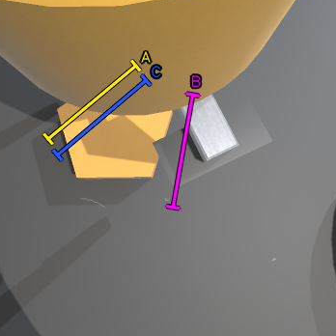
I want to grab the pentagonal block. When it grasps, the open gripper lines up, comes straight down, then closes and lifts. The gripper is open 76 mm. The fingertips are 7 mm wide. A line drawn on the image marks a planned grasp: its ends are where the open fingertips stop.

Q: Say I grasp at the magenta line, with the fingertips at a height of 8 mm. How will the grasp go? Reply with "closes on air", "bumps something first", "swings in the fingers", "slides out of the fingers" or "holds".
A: closes on air
